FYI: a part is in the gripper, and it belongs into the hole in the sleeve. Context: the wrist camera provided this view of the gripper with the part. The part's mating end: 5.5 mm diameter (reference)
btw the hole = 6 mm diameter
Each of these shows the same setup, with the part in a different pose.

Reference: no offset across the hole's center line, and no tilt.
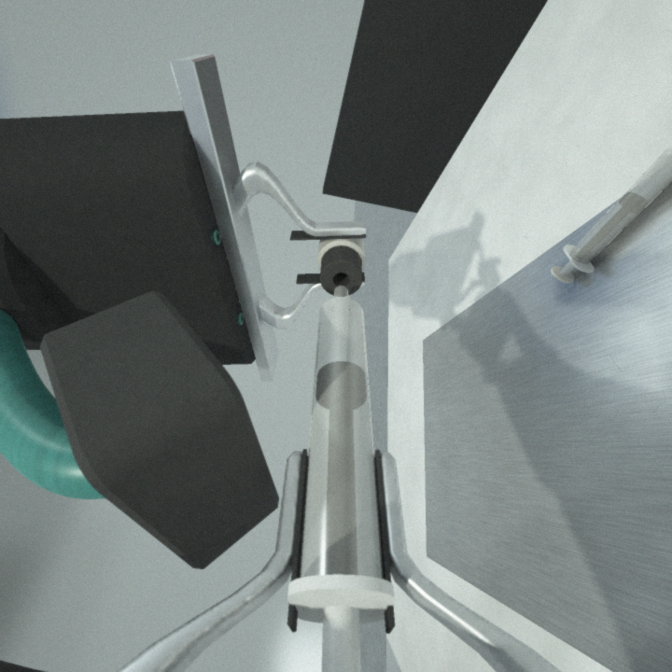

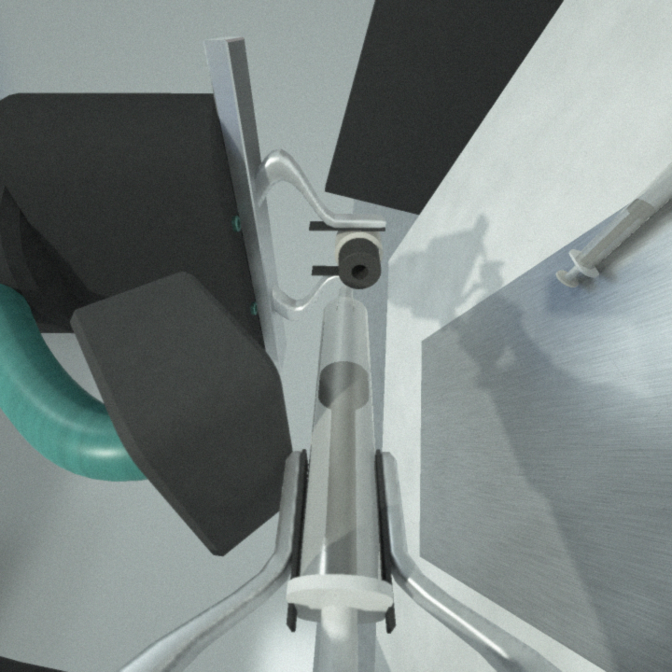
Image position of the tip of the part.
(345, 291)

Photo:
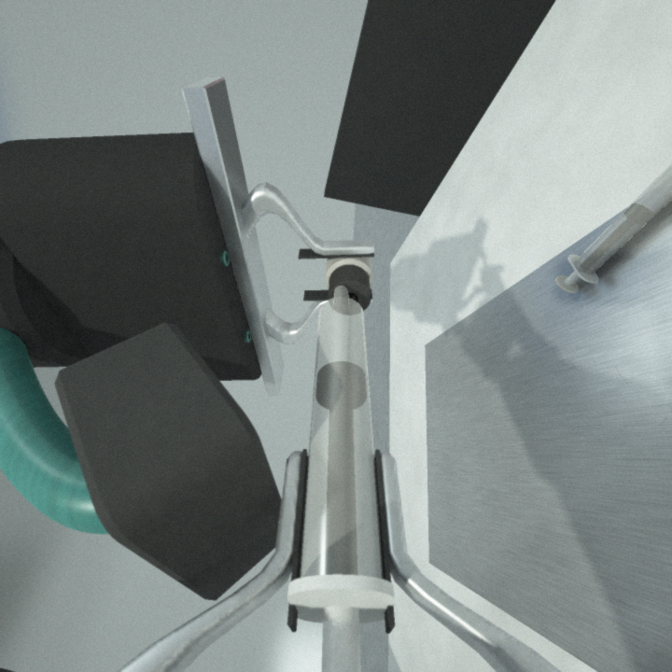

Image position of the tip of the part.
(341, 291)

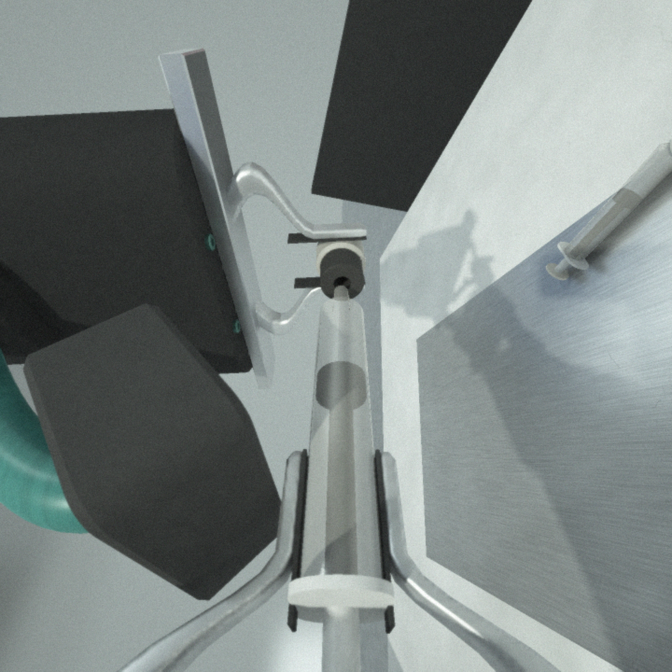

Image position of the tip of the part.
(341, 291)

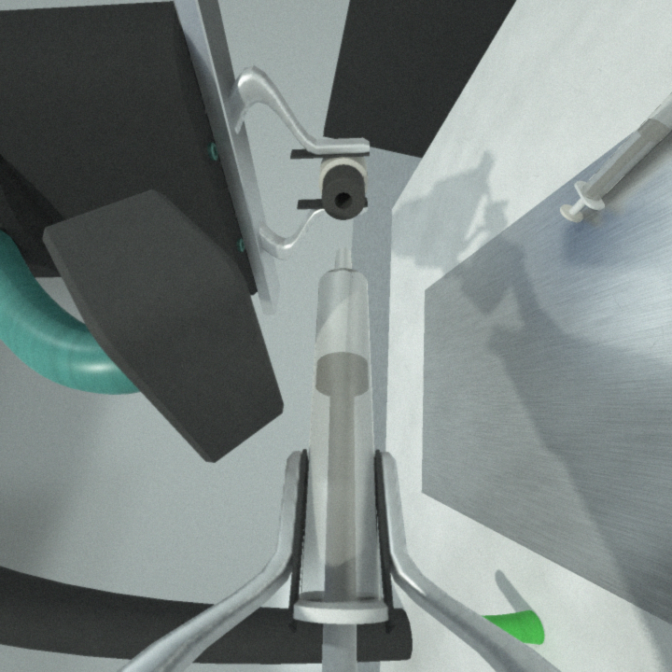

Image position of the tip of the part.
(343, 252)

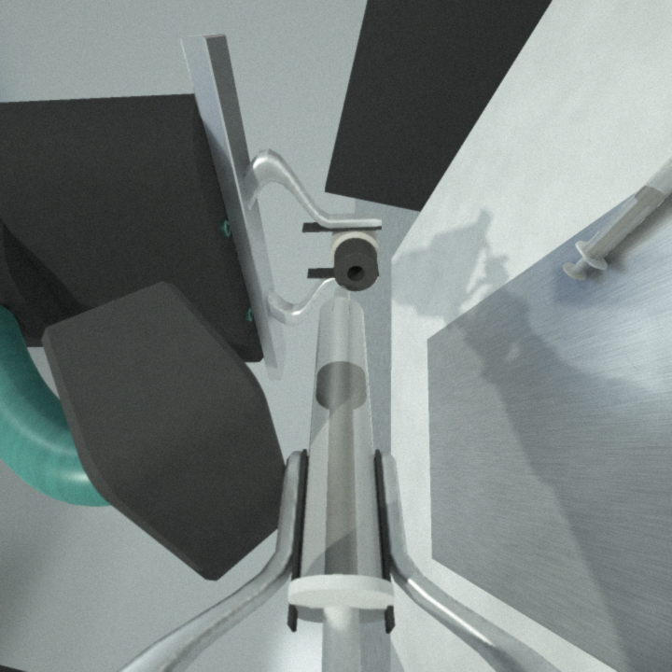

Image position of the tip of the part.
(341, 291)

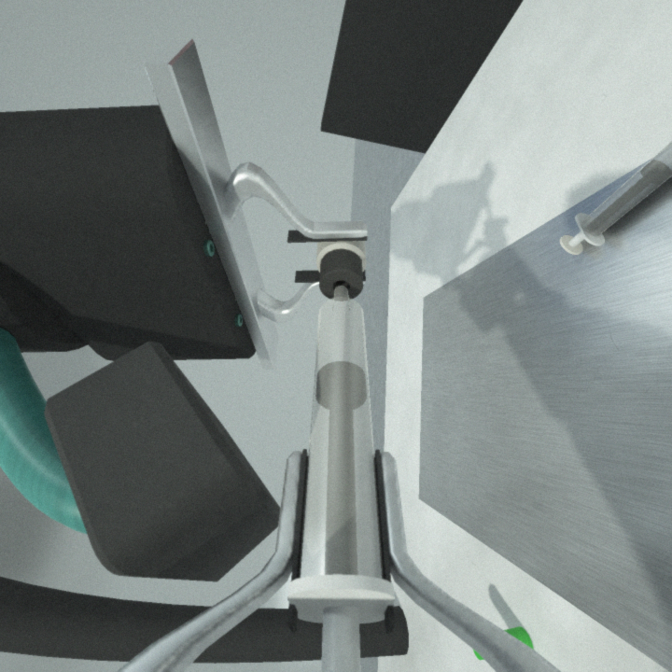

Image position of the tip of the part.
(341, 291)

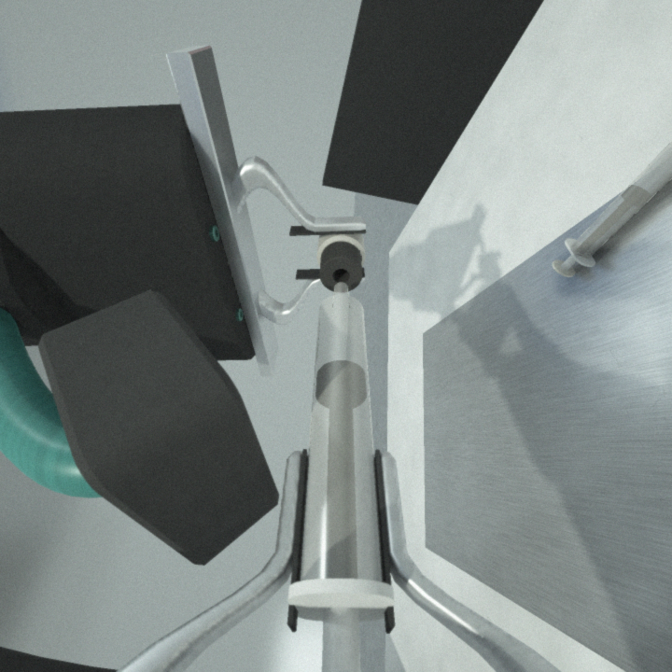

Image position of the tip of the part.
(341, 287)
